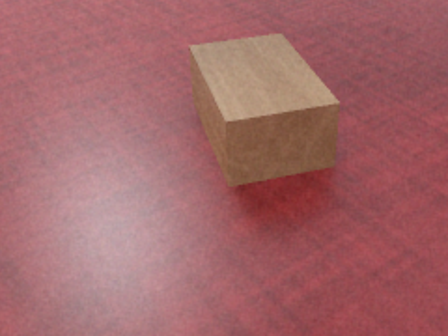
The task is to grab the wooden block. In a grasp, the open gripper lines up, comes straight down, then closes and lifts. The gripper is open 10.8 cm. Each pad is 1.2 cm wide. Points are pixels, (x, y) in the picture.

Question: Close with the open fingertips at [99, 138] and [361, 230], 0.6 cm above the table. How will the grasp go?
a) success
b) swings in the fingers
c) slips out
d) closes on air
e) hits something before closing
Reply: c
